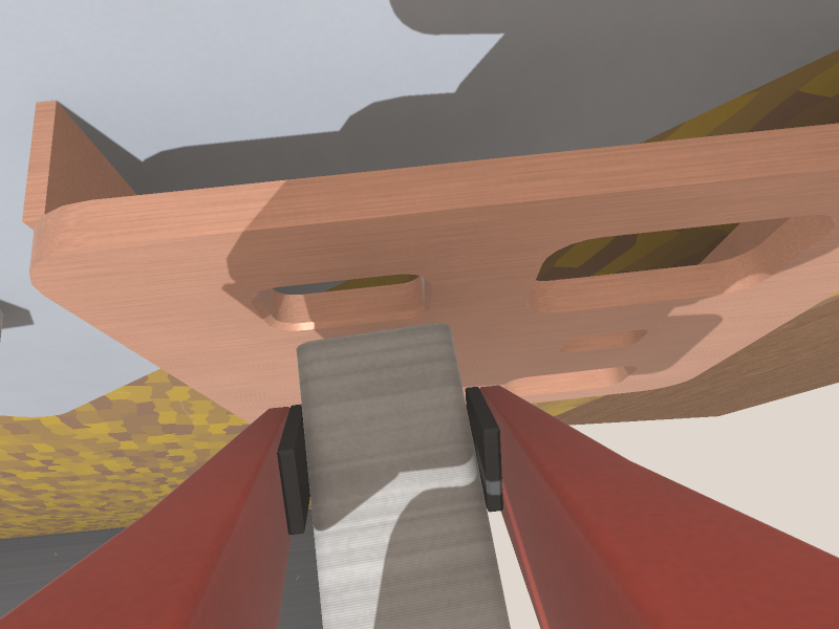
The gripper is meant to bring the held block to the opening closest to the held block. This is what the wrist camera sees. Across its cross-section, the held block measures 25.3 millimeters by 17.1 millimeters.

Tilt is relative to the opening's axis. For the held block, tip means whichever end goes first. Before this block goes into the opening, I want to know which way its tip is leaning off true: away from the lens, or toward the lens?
Away from the lens
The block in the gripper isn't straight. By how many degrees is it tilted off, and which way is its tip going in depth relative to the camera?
3°, tip away from the camera
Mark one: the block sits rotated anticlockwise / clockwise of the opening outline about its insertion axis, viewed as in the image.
clockwise
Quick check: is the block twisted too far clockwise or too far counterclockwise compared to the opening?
clockwise
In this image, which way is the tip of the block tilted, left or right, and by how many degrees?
Left, 3 degrees
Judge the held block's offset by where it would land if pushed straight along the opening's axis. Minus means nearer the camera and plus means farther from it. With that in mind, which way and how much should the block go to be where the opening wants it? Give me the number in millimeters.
+0.8 mm
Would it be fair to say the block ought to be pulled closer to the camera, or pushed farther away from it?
pushed
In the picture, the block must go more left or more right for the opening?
More left
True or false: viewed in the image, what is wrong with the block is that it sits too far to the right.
True
